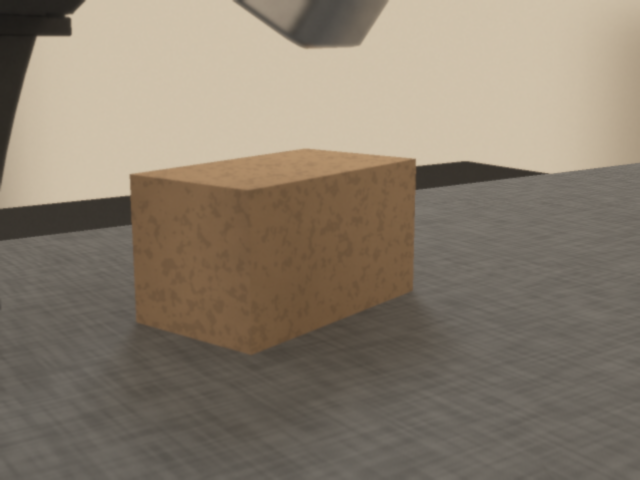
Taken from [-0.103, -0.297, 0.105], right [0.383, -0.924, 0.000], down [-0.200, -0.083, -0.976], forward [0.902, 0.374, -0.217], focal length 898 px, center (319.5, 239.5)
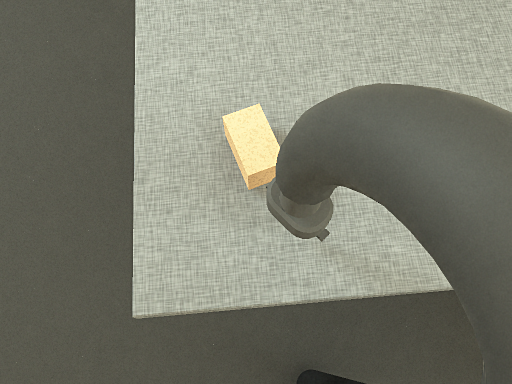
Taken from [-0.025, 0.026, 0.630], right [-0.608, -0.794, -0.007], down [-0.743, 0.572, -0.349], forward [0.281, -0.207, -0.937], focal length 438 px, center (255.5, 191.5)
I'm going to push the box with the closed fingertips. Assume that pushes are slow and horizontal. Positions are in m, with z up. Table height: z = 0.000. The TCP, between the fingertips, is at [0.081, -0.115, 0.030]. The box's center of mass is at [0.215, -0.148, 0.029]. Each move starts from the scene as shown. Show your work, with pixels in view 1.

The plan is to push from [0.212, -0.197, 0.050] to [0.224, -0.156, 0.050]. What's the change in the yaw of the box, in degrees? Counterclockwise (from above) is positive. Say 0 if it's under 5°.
Center of mass: [282, 236]
Path: [397, 194] to [308, 183]
Looking along the push, its line passes 0.010 m right of the center of mass.
Pushing on the right turns it counterclockwise.
Answer: 21

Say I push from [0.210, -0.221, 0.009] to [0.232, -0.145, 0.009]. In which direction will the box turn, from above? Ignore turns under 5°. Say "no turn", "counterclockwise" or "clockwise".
Center of mass: [282, 236]
Path: [454, 306] to [291, 273]
Looking along the push, its line passes 0.015 m right of the center of mass.
Pushing on the right turns it counterclockwise.
Answer: counterclockwise

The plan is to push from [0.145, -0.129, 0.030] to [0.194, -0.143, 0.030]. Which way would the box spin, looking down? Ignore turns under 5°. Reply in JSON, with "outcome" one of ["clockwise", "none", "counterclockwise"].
Center of mass: [282, 236]
Path: [141, 268] to [245, 242]
The line of the push goes through the center of mass.
That leaves almost no lever to turn it.
Answer: {"outcome": "none"}

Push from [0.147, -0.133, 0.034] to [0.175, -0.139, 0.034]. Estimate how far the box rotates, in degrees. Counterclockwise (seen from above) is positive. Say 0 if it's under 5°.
Center of mass: [282, 236]
Path: [153, 256] to [212, 241]
The line of the push goes through the center of mass.
That leaves almost no lever to turn it.
Answer: 0
